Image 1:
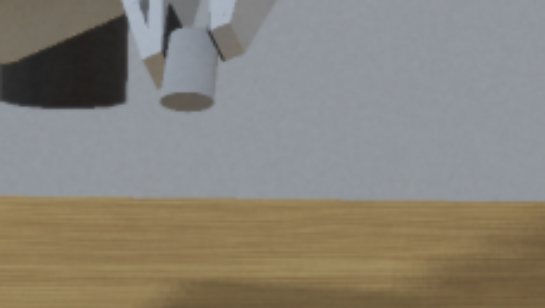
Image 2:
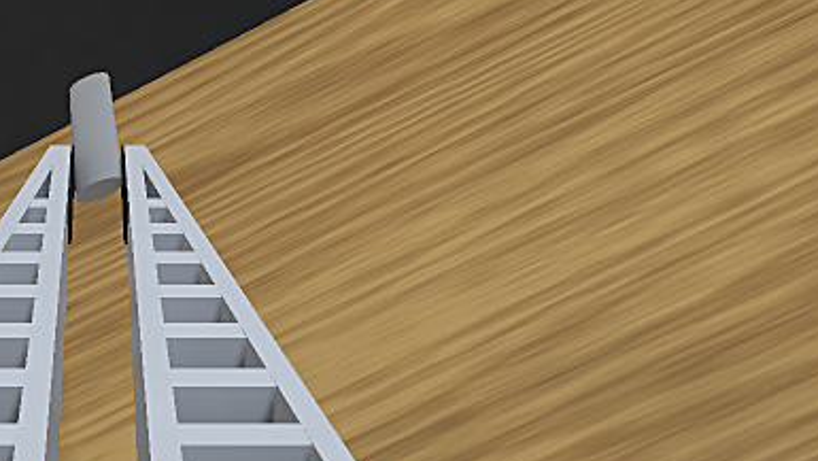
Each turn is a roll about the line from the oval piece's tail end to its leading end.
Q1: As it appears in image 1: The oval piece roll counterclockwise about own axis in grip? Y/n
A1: no
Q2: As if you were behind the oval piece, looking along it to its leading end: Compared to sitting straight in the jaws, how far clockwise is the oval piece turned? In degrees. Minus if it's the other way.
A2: -26
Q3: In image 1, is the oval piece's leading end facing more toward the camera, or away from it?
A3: toward
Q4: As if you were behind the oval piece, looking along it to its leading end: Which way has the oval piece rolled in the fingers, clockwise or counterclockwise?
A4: counterclockwise
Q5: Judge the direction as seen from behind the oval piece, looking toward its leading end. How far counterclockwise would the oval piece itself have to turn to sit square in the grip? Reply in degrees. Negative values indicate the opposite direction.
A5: -26
